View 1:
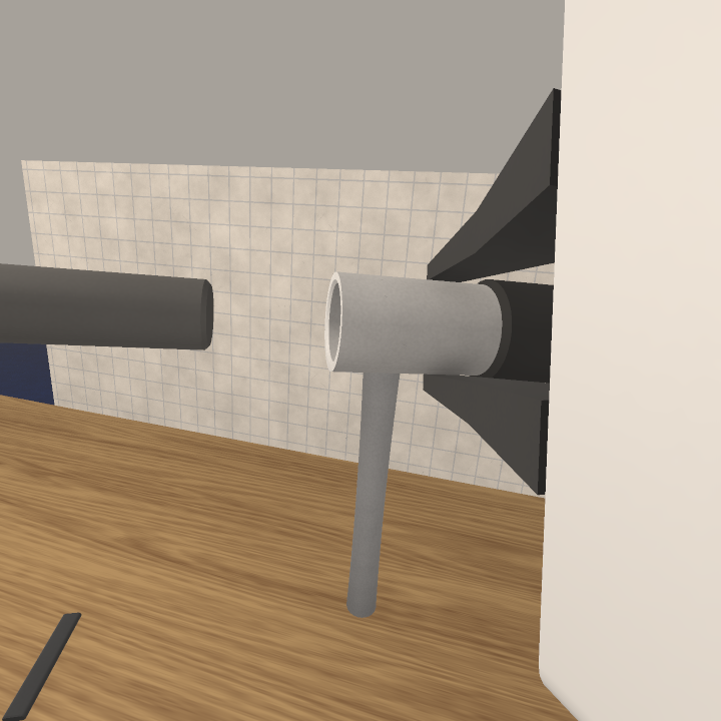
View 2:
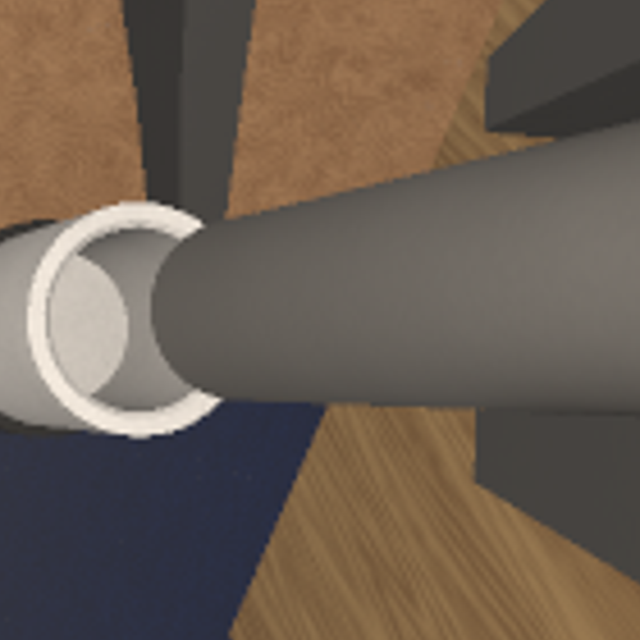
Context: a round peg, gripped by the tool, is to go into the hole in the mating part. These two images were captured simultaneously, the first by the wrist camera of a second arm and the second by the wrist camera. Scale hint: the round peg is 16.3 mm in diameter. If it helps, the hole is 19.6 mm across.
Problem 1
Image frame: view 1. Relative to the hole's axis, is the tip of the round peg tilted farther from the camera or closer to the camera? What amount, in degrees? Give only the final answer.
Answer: 0°
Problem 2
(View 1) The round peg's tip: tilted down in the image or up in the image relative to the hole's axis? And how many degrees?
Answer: 0°
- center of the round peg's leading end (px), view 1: (210, 315)
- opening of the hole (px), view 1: (332, 322)
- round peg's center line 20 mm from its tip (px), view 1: (113, 309)
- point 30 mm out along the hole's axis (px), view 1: (204, 314)
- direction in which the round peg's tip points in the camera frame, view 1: [0.97, 0.03, 0.24]
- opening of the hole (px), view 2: (141, 319)
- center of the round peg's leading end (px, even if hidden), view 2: (232, 310)
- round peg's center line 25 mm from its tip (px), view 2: (340, 299)
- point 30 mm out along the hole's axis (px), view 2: (237, 309)
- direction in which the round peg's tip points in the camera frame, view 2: [-0.31, 0.00, 0.95]
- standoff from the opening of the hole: 28.6 mm
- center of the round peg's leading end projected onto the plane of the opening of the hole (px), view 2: (141, 319)
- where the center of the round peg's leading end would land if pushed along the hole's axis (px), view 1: (332, 322)
